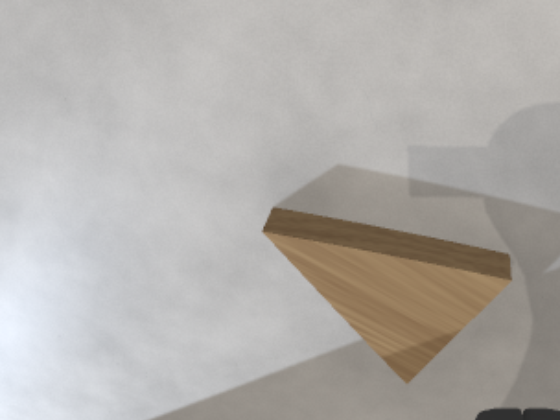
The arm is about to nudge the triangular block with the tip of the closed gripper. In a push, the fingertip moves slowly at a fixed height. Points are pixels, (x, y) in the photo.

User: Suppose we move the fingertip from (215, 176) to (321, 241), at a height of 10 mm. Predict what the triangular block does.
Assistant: It slides, and turns counterclockwise by about 10° (seen from above).
